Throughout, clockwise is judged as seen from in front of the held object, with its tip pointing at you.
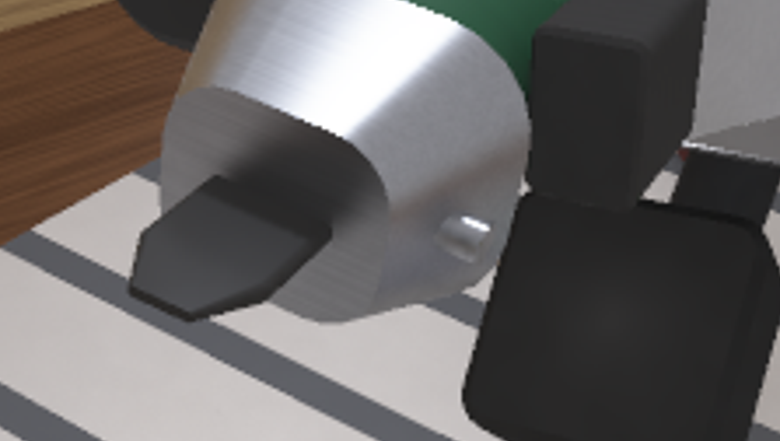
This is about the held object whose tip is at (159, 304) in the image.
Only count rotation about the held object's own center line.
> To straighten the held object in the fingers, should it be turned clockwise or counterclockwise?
Counterclockwise
